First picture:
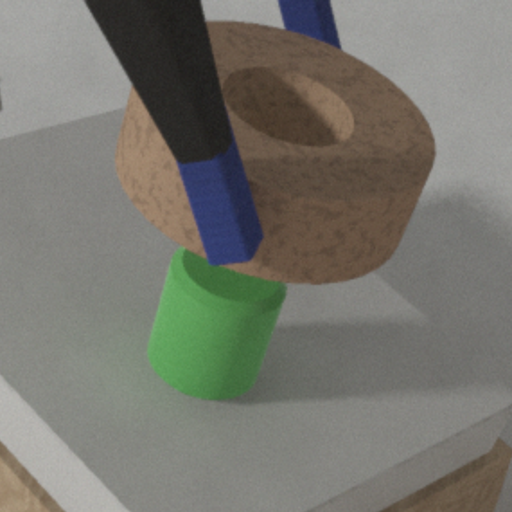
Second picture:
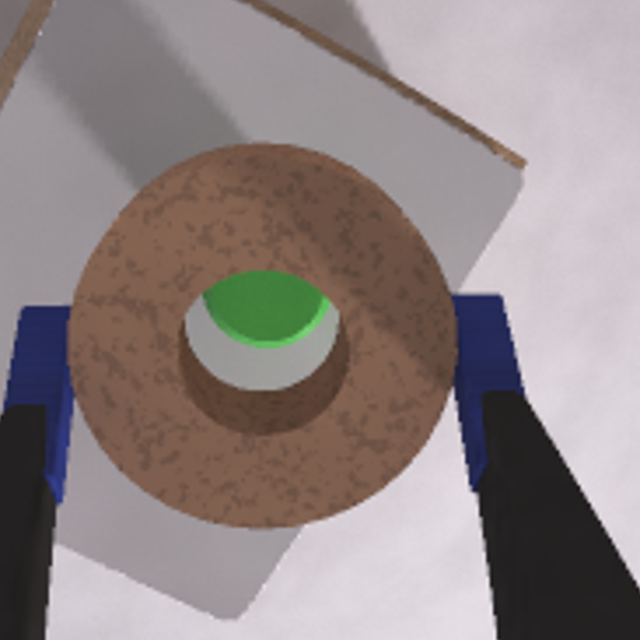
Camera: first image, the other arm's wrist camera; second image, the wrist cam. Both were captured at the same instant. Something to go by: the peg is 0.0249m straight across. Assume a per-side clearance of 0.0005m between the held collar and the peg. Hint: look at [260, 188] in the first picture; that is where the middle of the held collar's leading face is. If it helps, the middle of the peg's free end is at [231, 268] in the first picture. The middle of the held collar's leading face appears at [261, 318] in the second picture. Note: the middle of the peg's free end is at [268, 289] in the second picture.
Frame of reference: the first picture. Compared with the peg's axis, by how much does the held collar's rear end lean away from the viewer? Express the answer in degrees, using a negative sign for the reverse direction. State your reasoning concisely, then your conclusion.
Leading end at [260, 188]
10 mm back along its center line: [275, 145]
If it were straight, that would be at [273, 145]
The difference has a component of 0.3 px away from the viewer
At about 2.74 px/mm, that's 0.3 / 2.74 = 0.1 mm
Its rear end leans asin(0.1 / 10) = 1° that way, so its leading end points toward the viewer
Answer: 1

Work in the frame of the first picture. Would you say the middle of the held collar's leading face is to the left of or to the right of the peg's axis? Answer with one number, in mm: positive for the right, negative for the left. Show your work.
Leading end at [260, 188], peg at [231, 268]
Gap along the axis ≈ 19.2 mm
Pushed straight on, it lands at [236, 265]
Its miss has a component of 3.2 px to the right
Scale that way ≈ 4.84 px/mm
Offset = 3.2 / 4.84 = 0.7 mm
Answer: 0.7
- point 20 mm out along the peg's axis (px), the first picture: [256, 188]
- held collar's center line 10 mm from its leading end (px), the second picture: [262, 336]
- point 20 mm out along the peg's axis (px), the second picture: [271, 322]
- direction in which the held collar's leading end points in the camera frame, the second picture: [0.00, -0.32, 0.95]
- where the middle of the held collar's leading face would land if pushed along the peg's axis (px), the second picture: [259, 286]
